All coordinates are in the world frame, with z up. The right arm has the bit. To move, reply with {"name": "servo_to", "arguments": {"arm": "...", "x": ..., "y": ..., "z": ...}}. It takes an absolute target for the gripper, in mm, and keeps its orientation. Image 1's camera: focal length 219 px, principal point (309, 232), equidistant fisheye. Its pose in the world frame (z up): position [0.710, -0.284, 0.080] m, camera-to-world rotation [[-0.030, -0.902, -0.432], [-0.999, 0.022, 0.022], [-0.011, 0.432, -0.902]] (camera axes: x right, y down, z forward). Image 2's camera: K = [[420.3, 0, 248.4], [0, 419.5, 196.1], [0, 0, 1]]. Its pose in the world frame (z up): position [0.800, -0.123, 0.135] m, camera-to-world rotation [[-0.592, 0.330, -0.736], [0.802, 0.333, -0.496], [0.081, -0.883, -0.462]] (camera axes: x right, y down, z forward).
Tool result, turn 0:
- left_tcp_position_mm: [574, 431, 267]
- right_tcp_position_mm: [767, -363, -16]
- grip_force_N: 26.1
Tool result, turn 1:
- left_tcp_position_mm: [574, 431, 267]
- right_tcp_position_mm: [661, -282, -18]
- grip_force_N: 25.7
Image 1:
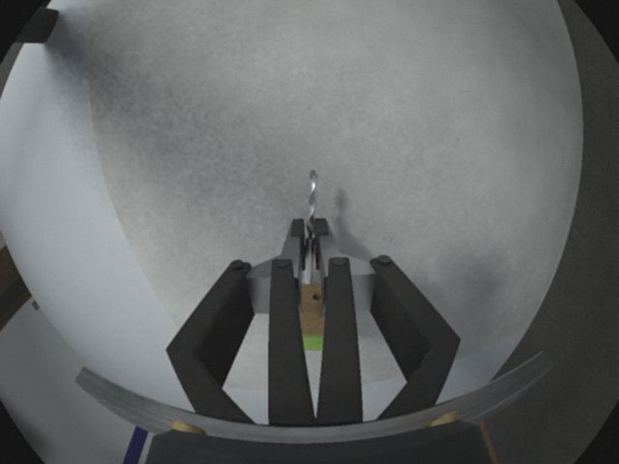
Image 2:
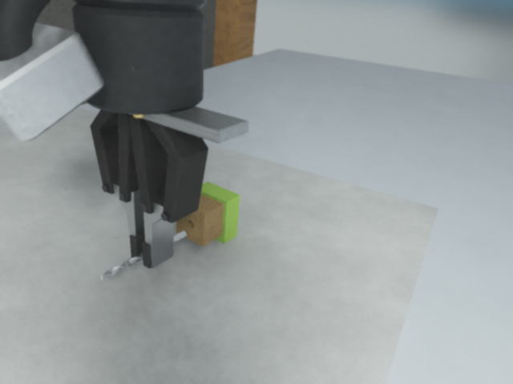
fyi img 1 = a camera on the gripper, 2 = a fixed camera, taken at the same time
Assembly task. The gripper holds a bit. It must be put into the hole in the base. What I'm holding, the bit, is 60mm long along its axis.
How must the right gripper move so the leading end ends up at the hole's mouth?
{"name": "servo_to", "arguments": {"arm": "right", "x": 650, "y": -287, "z": -18}}
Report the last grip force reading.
25.7 N
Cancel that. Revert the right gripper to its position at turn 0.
{"name": "servo_to", "arguments": {"arm": "right", "x": 767, "y": -363, "z": -16}}
